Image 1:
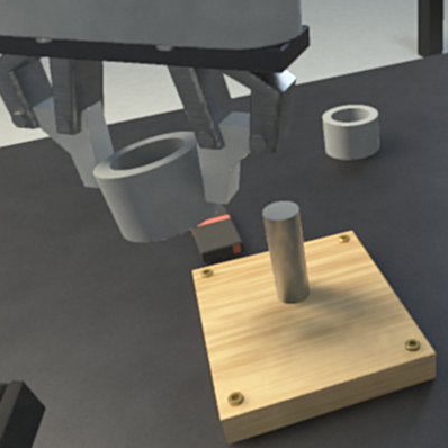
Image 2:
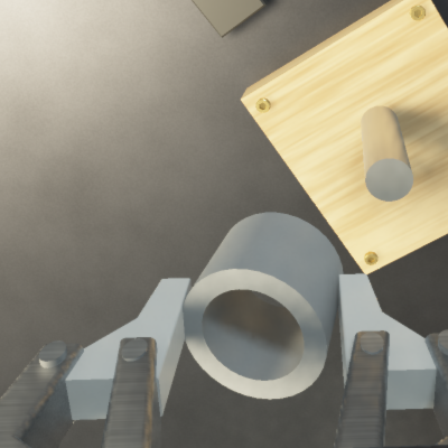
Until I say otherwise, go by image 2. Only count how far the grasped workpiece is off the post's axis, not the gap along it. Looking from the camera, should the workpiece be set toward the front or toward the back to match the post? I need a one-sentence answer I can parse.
It should be set toward the front.
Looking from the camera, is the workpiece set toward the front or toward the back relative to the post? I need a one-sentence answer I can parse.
It is set toward the back.
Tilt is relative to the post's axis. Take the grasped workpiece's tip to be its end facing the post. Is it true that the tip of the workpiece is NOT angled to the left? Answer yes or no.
yes
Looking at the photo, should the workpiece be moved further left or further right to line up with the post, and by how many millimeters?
Further right, 27 mm
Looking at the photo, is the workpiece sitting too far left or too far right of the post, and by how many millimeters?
Too far left, 27 mm
